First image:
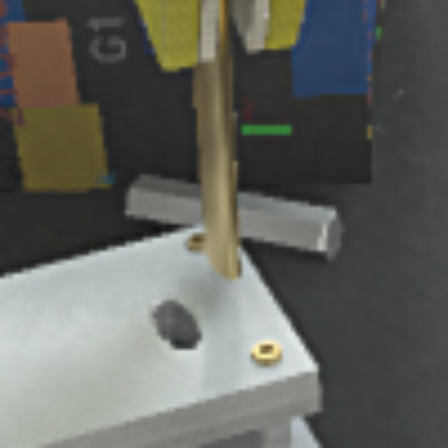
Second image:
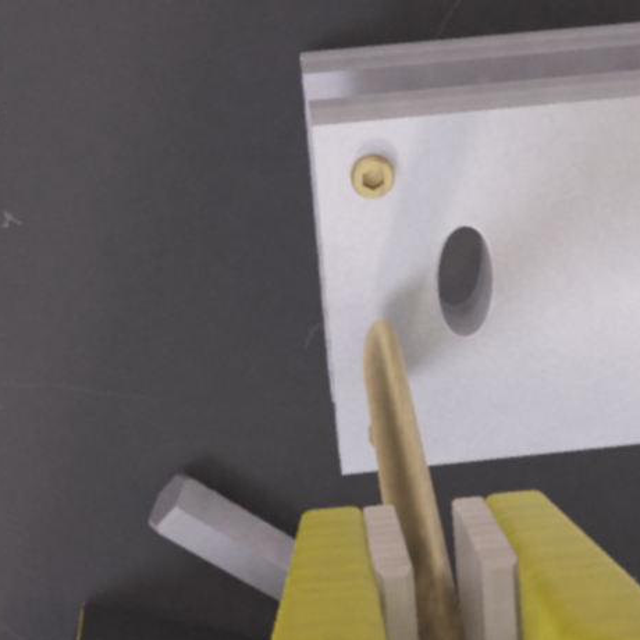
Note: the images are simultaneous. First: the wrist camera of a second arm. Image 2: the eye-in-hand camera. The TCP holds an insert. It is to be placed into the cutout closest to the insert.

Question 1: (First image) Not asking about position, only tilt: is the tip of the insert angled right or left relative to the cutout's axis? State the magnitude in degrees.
Left, 2 deg

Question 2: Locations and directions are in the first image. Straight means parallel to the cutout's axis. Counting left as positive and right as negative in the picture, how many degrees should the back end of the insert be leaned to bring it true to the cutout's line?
2°

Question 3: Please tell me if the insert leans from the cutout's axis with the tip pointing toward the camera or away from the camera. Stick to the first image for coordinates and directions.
Away

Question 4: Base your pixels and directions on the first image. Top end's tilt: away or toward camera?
toward

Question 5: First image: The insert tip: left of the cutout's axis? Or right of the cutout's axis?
Right

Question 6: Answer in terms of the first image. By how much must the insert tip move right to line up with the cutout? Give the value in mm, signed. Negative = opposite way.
-8

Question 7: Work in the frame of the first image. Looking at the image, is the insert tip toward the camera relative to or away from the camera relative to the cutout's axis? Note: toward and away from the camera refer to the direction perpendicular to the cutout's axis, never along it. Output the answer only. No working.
Away

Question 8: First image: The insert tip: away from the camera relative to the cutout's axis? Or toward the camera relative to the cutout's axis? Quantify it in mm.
Away, 9 mm

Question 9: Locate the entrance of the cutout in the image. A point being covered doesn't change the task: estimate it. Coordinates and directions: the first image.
(176, 322)

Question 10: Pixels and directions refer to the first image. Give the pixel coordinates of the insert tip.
(222, 259)

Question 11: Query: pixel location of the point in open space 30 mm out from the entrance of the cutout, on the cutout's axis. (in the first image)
(154, 143)

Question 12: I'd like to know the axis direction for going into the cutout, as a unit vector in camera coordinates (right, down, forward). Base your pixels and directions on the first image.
[0.01, 0.76, 0.64]

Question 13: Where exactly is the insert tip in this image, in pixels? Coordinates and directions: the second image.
(382, 367)

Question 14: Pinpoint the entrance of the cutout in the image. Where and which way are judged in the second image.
(465, 284)

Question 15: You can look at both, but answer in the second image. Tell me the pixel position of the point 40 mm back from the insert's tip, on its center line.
(427, 599)

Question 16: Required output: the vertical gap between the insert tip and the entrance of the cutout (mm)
4 mm

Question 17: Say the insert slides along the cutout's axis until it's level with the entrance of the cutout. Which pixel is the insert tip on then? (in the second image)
(378, 347)

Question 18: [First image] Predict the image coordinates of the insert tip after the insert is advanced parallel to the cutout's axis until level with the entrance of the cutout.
(225, 282)
